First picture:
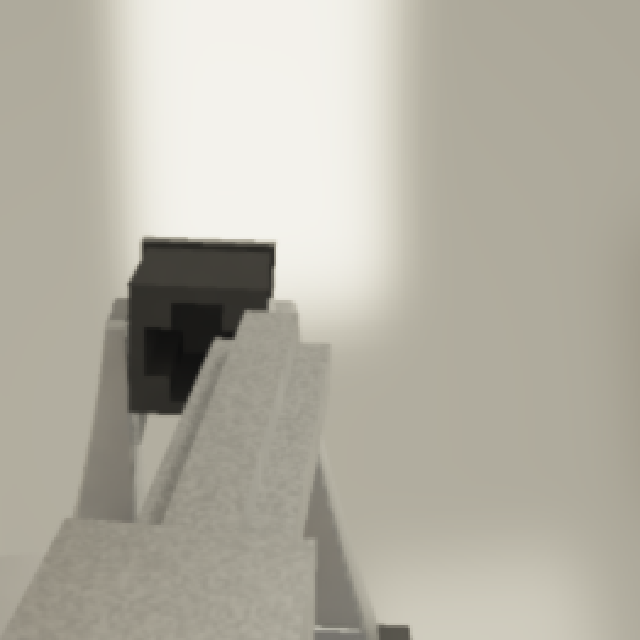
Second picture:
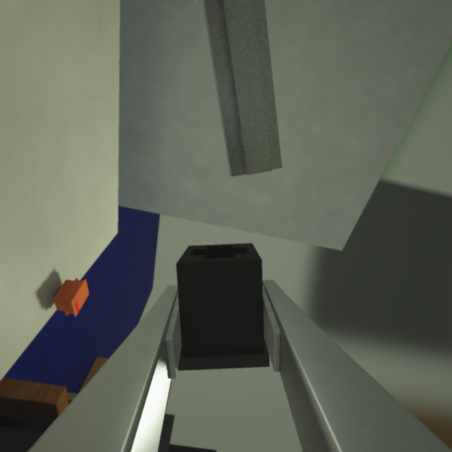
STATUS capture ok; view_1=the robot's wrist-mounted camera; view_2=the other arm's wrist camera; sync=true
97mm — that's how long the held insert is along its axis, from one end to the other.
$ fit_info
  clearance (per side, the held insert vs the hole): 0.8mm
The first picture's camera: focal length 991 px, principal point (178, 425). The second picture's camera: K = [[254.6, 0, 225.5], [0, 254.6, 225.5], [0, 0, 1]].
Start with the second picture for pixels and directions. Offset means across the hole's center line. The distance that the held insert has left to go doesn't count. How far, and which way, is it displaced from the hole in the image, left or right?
15 mm right
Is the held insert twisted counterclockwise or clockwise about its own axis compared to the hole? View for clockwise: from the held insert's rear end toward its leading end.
counterclockwise
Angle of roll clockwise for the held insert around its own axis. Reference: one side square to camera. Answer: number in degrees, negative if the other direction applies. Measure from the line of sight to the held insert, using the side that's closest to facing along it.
-9.9
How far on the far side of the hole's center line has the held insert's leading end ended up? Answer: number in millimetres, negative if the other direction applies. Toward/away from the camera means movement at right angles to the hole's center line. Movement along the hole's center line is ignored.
10
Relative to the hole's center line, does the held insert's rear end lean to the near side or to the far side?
near side
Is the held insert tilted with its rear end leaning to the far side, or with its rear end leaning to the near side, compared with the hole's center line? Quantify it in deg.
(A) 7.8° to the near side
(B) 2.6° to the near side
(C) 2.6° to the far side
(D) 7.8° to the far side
A
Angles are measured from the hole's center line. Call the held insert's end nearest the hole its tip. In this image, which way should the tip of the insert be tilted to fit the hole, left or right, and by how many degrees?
Left, 6.6 degrees
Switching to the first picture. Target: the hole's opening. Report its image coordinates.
(195, 354)
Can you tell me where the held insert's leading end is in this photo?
(272, 364)
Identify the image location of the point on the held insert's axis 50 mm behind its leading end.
(220, 534)
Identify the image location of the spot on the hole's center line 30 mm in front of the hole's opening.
(182, 409)
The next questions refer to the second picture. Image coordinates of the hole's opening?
(219, 251)
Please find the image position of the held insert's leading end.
(255, 171)
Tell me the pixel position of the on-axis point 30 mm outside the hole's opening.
(216, 172)
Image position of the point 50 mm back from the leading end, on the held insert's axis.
(236, 32)
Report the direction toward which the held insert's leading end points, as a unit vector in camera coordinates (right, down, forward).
[0.16, 0.96, 0.25]
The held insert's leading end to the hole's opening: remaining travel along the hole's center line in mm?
30 mm
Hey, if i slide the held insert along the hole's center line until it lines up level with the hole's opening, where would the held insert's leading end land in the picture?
(256, 244)
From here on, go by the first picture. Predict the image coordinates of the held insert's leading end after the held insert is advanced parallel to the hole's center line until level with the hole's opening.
(273, 313)
